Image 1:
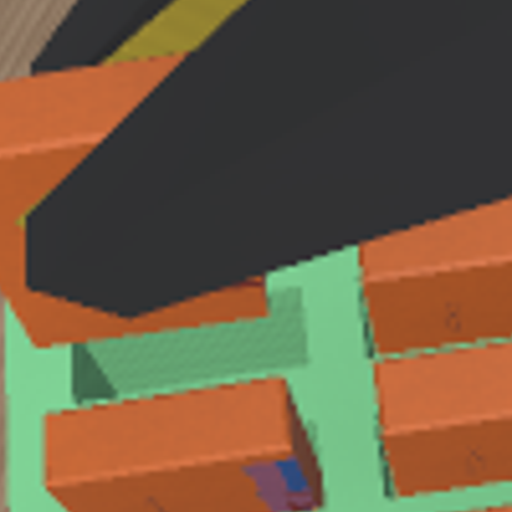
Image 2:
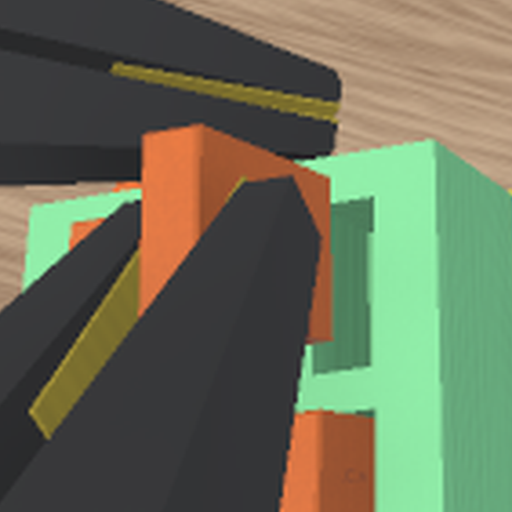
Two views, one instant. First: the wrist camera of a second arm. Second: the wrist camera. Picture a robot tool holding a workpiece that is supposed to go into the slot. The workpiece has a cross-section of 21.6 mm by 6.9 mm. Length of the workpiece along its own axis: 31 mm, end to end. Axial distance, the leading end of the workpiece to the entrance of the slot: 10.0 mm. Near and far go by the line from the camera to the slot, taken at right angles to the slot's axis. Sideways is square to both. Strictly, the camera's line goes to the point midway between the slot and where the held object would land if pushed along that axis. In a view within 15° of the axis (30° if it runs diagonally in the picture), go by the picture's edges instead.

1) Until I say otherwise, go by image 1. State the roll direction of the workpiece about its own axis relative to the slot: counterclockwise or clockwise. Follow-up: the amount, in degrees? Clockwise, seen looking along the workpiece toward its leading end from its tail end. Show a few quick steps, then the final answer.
Across its leading end, its midline runs from (41, 317) to (261, 286)
Matched to the slot, that would run from (41, 317) to (261, 286)
So it's rolled about 0°
So: 0°
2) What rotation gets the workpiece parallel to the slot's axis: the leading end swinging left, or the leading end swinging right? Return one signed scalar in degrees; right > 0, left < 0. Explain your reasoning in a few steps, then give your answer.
Leading end at (150, 301)
30 mm back along its center line: (77, 113)
If it were straight, that would be at (53, 116)
The difference has a component of 22.3 px right
At about 13.82 px/mm, that's 22.3 / 13.82 = 1.6 mm
Its tail end leans asin(1.6 / 30) = 3° that way, so its leading end points left
So: 3
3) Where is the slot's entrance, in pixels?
(186, 344)
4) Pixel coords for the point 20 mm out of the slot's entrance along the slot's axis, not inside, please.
(135, 244)
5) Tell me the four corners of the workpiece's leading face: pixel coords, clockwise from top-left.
(40, 288), (259, 257), (264, 315), (41, 346)
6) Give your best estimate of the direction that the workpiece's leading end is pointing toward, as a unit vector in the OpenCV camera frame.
[-0.06, 0.35, 0.94]
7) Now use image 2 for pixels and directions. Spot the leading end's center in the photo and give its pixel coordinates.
(308, 261)
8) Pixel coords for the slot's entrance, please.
(343, 283)
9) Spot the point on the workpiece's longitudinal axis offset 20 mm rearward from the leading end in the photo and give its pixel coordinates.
(225, 239)
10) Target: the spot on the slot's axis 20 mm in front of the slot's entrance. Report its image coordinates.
(270, 255)
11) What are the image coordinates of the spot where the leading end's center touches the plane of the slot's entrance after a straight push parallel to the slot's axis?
(343, 275)
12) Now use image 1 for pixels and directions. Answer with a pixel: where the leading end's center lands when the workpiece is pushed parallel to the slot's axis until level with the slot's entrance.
(174, 347)
